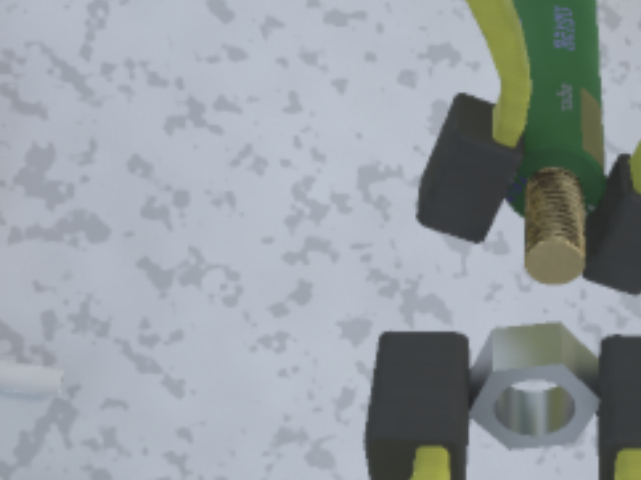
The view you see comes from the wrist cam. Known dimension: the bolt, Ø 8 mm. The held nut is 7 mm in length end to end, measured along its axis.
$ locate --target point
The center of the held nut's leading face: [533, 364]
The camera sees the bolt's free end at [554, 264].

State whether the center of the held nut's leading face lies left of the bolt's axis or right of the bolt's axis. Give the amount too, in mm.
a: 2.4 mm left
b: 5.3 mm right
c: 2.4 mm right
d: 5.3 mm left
a
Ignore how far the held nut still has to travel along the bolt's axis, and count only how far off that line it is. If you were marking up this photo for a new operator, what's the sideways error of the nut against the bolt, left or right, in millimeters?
Left, 2.4 mm
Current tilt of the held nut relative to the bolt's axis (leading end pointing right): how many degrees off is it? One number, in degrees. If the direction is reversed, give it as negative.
-2
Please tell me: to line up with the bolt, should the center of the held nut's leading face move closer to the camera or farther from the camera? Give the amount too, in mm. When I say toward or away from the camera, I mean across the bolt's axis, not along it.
2.9 mm farther
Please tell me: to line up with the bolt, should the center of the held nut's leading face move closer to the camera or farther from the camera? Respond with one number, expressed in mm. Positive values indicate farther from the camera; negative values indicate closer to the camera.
2.9
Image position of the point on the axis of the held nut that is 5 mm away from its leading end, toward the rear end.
[534, 396]
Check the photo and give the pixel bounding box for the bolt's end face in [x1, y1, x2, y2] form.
[524, 241, 584, 286]
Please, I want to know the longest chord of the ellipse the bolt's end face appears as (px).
60
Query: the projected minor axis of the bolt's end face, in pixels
45
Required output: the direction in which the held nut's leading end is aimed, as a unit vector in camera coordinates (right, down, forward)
[-0.04, -0.71, 0.71]
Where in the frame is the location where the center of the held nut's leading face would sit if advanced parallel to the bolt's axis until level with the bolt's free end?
[535, 246]
